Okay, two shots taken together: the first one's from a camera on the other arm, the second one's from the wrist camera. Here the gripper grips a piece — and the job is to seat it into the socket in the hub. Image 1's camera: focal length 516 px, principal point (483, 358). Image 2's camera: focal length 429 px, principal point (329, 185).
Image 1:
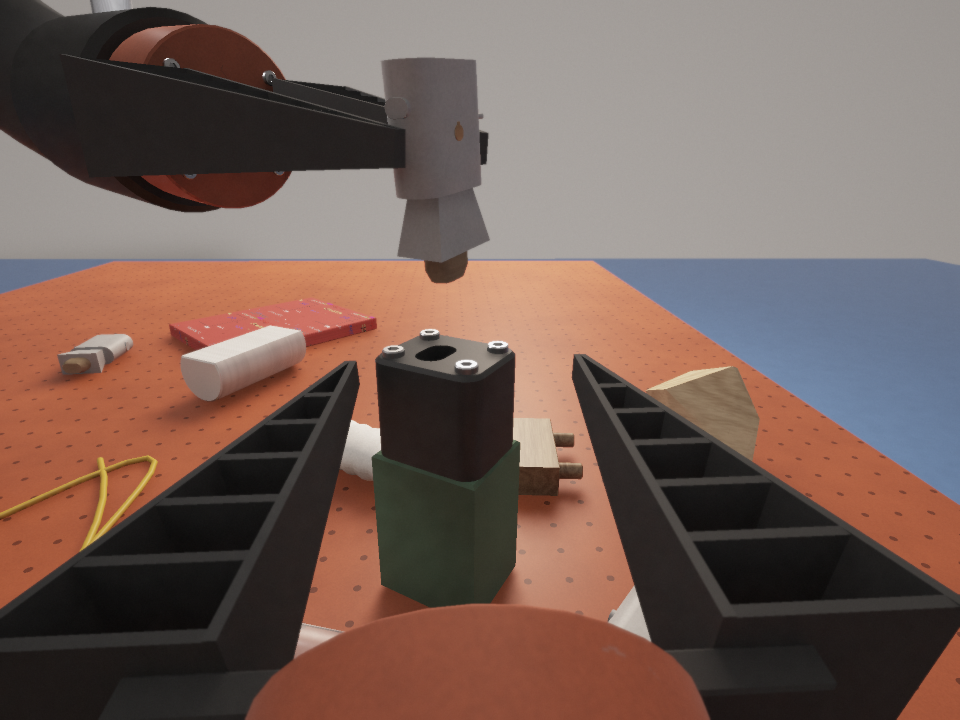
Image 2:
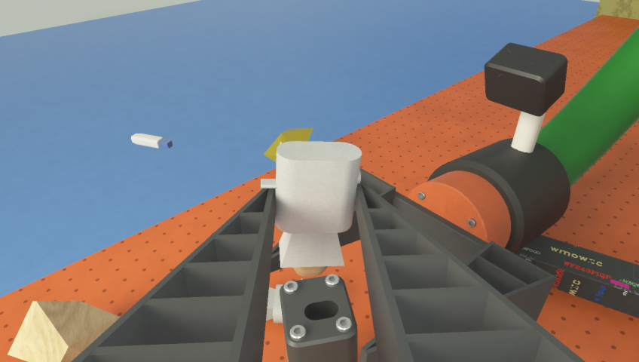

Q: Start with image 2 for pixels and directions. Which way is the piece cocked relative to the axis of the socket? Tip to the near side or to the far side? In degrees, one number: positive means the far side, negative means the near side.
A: -1.1
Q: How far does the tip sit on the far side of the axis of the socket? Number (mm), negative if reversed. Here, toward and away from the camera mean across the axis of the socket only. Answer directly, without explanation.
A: +2.0
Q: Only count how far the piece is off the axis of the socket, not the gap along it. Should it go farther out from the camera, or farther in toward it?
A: Farther in toward the camera, 2.0 mm.
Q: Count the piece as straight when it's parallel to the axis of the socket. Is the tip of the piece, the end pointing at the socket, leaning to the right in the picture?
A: No
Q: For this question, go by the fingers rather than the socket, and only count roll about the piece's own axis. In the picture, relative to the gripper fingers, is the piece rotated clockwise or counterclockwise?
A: It's rotated counterclockwise.
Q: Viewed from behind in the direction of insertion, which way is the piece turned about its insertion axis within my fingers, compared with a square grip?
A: Anticlockwise
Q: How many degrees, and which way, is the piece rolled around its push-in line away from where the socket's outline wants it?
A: 2.9° clockwise.
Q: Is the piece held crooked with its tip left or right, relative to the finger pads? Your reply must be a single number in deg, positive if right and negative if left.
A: -5.4
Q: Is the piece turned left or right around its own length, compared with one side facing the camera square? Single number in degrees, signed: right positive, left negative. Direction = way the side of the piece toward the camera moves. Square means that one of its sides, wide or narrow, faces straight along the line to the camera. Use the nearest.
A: +8.9
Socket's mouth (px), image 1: (436, 352)
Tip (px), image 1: (447, 277)
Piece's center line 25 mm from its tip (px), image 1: (440, 185)
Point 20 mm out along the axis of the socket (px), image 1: (434, 286)
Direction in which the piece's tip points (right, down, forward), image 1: [0.04, 0.89, 0.45]
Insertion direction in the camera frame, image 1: [-0.01, 0.94, 0.35]
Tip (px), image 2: (309, 269)
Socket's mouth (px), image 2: (321, 310)
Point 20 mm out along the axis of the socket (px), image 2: (319, 276)
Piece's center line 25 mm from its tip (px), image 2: (313, 219)
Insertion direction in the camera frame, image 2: [0.03, 0.83, 0.56]
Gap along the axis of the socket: 22.2 mm
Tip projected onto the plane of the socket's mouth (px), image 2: (312, 307)
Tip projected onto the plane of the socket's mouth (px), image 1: (448, 350)
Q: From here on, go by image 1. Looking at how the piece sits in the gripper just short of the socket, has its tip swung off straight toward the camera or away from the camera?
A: Its tip has swung 6.2° away from the camera.
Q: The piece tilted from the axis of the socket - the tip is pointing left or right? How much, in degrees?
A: Right, 3.6°
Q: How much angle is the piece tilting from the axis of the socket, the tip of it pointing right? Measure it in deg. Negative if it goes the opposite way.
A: +3.6
